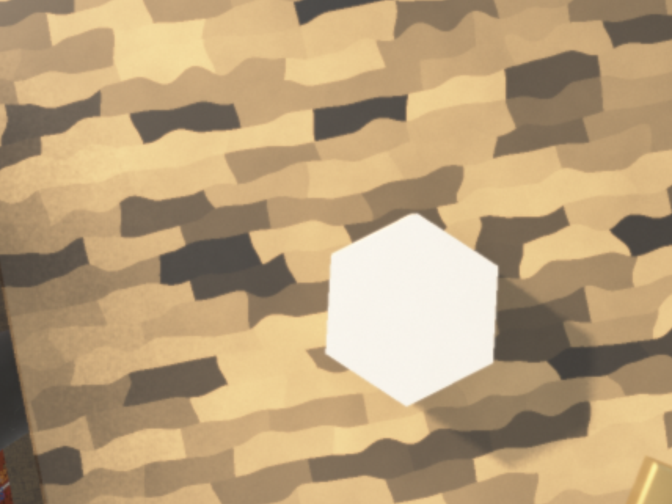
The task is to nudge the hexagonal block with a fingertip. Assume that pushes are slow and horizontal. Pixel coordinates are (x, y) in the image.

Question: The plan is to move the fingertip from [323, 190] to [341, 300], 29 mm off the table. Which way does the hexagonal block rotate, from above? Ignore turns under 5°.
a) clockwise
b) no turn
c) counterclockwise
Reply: c
